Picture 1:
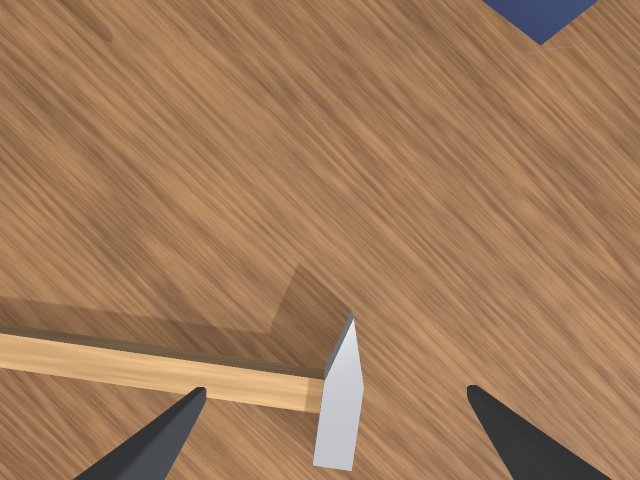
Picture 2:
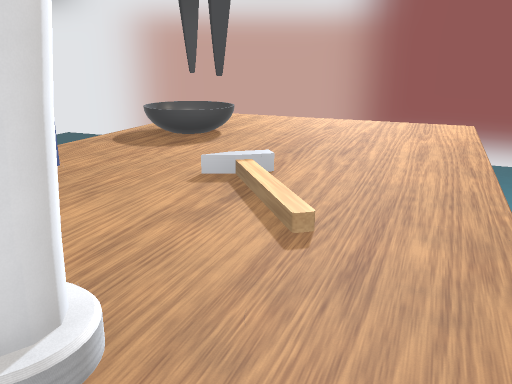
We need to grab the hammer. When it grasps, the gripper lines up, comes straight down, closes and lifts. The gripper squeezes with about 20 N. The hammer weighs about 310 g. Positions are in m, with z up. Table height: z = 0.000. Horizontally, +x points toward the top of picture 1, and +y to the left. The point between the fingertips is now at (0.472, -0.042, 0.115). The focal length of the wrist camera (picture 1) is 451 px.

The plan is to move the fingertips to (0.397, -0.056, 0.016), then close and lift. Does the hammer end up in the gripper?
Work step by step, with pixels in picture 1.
Open fingertips: (279, 448) and (437, 448)
Their height above the table: 0.016 m
Way in: clear.
The fingers overlap it by 0.006 m from their tips.
Width at the pads: 0.022 m
Once gripped, the pads press on it head-on.
Weight: about 310 g
Center of mass: (315, 396), 0.031 m horizontally from the middle of where it's gripped
The pads can hold that.
Answer: Yes.

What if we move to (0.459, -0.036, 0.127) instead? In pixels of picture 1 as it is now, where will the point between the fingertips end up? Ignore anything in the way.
(318, 443)
